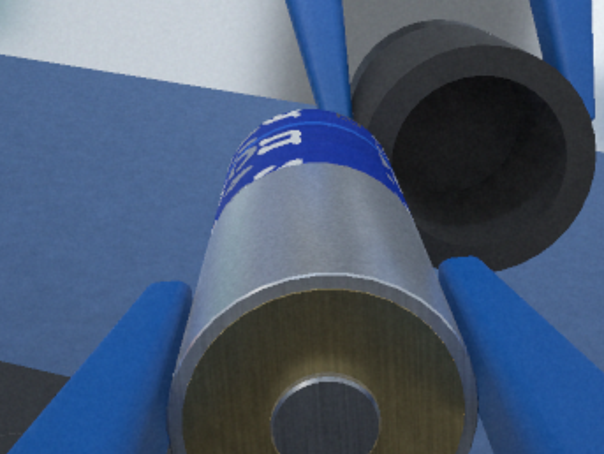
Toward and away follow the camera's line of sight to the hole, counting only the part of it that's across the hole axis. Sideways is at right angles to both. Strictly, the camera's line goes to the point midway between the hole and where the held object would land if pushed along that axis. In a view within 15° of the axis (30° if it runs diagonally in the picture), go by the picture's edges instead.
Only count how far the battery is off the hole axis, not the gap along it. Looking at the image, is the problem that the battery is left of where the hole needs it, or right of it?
It's left of it.
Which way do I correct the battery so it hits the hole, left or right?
right
